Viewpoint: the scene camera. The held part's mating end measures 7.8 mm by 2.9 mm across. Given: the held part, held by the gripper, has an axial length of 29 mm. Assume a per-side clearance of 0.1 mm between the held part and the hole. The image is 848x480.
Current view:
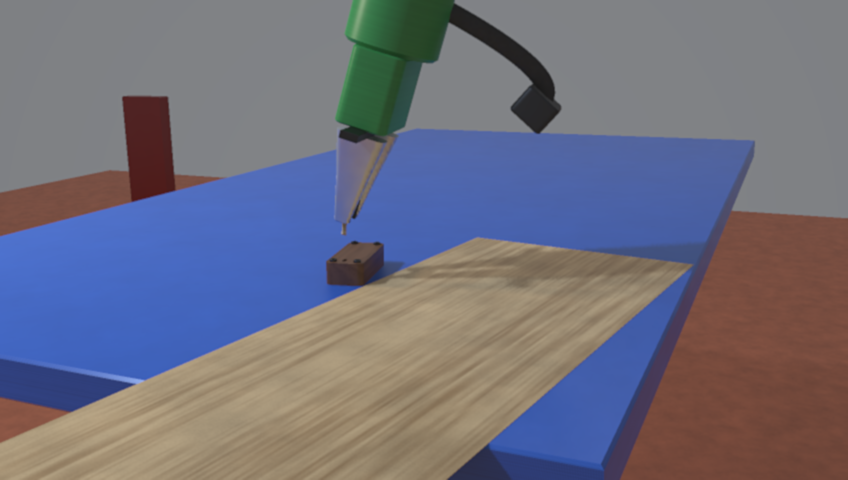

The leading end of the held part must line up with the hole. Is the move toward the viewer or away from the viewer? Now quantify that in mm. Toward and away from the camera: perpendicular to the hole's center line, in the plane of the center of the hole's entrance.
Can't tell exactly from this view: probably between 5.0 mm toward and 8.0 mm away. I'd look again from closer, or from another side.
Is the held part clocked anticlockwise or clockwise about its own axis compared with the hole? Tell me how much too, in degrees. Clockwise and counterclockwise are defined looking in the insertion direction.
Unclear from this view: probably between 40° clockwise and 6° anticlockwise. I'd look again from closer, or from another side.
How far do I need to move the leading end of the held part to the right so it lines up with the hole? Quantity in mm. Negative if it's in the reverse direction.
0.0
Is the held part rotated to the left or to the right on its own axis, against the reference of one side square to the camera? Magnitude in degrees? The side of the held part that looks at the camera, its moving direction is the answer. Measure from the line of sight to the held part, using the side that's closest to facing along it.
Hard to tell from this view: probably between 34° left and 12° right. A closer look or another angle would help.
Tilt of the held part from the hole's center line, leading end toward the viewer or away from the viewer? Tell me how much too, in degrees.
Toward, 21°
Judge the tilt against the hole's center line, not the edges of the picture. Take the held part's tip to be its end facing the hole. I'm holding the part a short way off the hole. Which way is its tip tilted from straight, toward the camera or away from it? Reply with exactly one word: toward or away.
toward
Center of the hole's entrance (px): [344, 260]
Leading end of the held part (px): [343, 234]
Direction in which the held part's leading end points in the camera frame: [-0.03, 0.99, -0.13]
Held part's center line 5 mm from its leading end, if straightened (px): [343, 228]
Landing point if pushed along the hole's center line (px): [344, 260]
